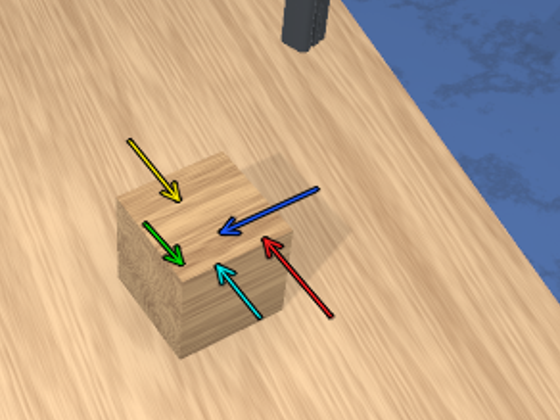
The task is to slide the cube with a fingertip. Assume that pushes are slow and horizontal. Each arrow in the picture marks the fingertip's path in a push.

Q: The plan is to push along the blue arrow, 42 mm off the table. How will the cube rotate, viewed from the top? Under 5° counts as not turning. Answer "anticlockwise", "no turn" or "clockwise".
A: no turn
